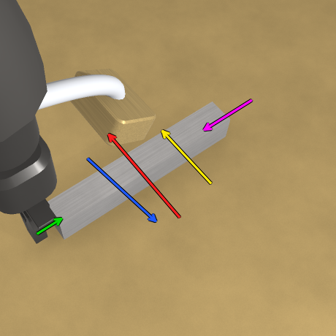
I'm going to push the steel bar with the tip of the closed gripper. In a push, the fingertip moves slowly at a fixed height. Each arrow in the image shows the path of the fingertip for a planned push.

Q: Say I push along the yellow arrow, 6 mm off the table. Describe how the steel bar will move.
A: It slides, and turns counterclockwise by about 30° (seen from above).
